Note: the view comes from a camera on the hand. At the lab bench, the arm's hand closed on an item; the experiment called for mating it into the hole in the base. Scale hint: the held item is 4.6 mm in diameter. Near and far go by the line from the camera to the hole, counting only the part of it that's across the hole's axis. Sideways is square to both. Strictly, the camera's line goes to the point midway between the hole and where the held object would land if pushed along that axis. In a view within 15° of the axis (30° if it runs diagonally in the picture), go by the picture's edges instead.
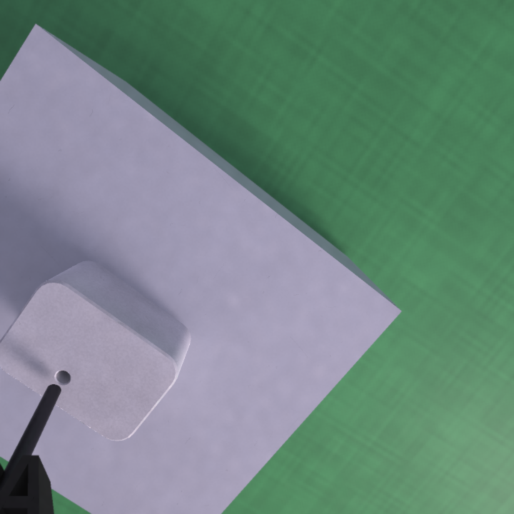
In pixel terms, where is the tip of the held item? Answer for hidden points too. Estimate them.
[54, 388]
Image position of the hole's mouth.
[62, 377]
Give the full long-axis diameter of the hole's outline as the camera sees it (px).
15 px
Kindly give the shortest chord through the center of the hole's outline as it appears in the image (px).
13 px
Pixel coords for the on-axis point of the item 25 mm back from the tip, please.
[26, 446]
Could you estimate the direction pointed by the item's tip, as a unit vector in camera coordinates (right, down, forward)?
[-0.12, -0.36, 0.93]
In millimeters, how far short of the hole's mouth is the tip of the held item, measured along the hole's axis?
3.3 mm
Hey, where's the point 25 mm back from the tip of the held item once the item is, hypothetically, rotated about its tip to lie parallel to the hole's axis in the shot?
[12, 434]
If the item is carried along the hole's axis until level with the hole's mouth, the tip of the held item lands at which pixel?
[59, 383]
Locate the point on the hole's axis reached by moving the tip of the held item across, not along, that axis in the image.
[58, 382]
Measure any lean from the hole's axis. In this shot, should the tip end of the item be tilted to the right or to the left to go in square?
It should be tilted to the right.
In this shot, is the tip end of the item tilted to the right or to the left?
It's tilted to the left.
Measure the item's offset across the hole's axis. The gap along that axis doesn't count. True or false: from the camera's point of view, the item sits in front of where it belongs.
False
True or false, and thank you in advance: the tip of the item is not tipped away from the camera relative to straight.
True
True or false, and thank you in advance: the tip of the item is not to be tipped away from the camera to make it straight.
False
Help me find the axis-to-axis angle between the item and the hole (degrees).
11°
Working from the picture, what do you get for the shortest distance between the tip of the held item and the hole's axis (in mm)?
2.8 mm
